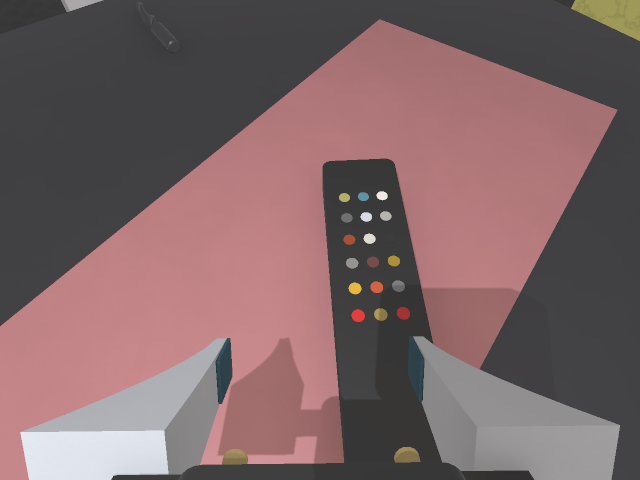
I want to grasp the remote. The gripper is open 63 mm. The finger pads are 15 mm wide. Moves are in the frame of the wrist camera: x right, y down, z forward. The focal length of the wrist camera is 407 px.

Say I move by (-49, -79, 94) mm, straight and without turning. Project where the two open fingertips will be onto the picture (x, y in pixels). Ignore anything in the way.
(183, 177) and (290, 176)

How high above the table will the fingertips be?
42 mm

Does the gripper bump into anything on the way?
No

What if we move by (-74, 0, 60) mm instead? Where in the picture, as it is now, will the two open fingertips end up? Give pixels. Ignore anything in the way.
(111, 322) and (236, 321)

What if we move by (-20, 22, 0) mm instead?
(176, 418) and (353, 416)

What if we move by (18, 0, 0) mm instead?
(281, 357) and (457, 355)

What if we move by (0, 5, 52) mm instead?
(255, 336) and (384, 335)
